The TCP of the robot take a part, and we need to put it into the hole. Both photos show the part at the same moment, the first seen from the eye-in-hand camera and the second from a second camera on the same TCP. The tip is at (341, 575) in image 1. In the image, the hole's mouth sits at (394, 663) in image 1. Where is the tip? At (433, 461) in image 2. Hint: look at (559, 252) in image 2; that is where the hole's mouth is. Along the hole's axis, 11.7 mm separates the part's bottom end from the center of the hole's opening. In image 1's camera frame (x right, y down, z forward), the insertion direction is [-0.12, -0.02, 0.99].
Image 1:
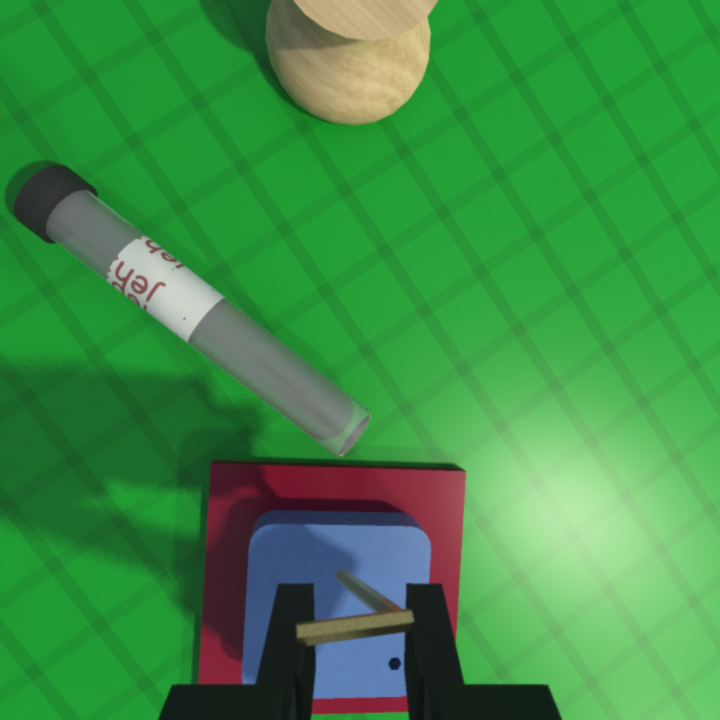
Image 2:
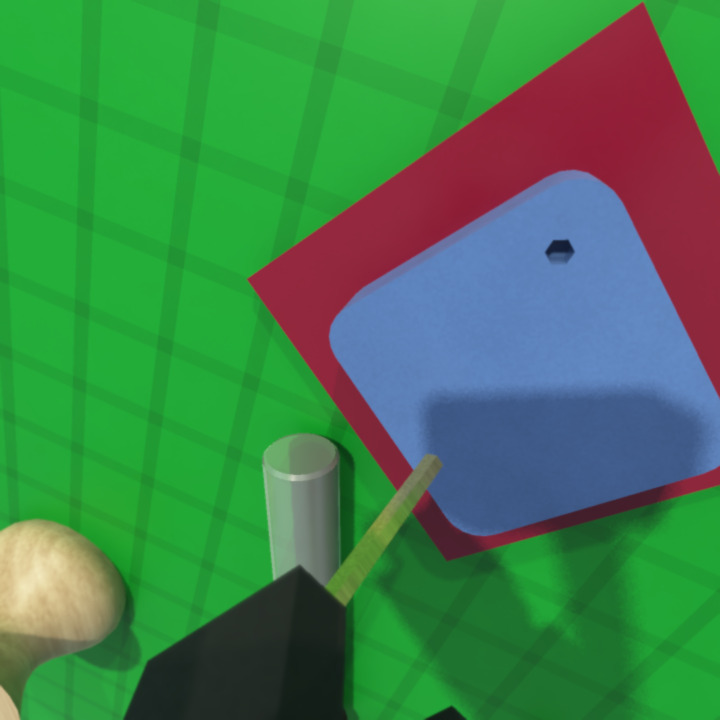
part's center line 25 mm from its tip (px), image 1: (361, 590)
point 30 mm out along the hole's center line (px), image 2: (581, 317)
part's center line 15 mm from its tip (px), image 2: (392, 517)
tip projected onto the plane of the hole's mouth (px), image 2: (441, 426)
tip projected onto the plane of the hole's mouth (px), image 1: (338, 558)

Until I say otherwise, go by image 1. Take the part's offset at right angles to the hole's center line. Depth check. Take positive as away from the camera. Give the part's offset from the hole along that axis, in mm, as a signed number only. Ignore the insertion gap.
-38.2

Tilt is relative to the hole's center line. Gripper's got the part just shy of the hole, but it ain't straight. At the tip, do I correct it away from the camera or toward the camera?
Toward

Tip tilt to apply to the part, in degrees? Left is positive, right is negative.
-11°

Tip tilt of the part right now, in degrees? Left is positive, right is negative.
+11°

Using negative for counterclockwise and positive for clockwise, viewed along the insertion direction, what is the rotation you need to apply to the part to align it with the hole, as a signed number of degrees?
+4°

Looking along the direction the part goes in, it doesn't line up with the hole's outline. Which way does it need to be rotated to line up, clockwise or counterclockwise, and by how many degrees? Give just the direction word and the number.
clockwise 4

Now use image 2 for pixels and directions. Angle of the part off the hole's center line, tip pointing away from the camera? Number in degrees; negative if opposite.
-3

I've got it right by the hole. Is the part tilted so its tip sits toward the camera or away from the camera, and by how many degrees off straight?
Tip toward the camera, 3°
